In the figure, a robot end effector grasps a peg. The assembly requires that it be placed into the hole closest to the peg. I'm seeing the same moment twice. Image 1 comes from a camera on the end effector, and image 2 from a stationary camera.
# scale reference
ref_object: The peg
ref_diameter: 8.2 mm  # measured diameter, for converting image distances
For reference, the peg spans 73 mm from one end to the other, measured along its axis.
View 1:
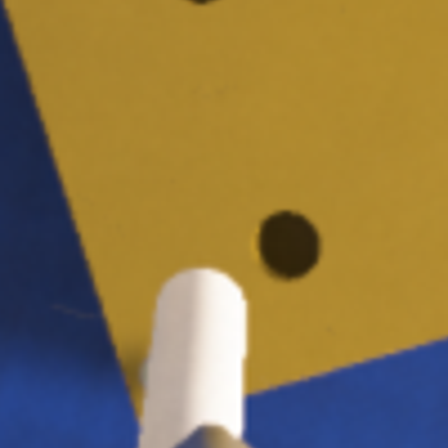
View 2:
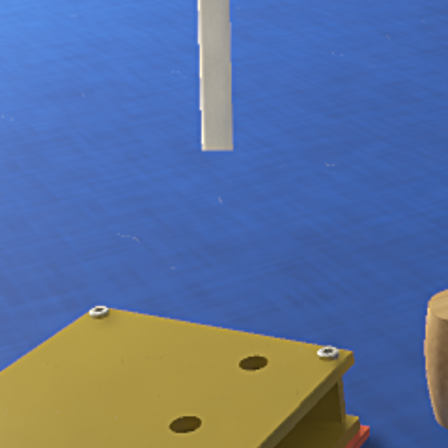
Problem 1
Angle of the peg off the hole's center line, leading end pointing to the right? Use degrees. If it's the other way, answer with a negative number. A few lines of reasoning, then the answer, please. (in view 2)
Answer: Leading end at (217, 149)
30 mm back along its center line: (214, 36)
If it were straight, that would be at (202, 39)
The difference has a component of 12.6 px to the right
At about 3.86 px/mm, that's 12.6 / 3.86 = 3.3 mm
Its back end leans asin(3.3 / 30) = 6° that way, so its leading end points to the left
Final answer: -6

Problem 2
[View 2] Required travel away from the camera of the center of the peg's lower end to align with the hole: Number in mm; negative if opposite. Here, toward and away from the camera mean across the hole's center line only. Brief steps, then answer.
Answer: Leading end at (217, 149), hole at (253, 363)
Gap along the axis ≈ 66.6 mm
Pushed straight in, it lands at (246, 362)
Its miss has a component of 1.6 px further from the camera
Scale that way ≈ 1.62 px/mm
Offset = 1.6 / 1.62 = 1.0 mm
Final answer: -1.0

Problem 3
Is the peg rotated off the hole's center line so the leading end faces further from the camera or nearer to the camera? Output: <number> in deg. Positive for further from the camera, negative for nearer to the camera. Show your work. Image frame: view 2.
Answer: If it were straight, the peg would be seen about 71° from end-on
It's seen about 87° from end-on
Its back end leans 87 - 71 = 16° further from the camera, so its leading end points nearer to the camera
Final answer: -16
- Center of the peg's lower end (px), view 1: (200, 309)
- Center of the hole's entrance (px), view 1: (286, 246)
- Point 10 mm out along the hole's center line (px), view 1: (273, 254)
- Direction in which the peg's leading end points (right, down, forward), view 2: [-0.01, 0.98, 0.19]
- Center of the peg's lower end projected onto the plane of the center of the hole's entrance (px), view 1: (302, 238)

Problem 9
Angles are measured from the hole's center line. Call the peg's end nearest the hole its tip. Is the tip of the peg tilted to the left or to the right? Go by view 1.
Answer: The tip is tilted to the left.

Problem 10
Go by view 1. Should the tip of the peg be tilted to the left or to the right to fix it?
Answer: The tip should be tilted to the right.
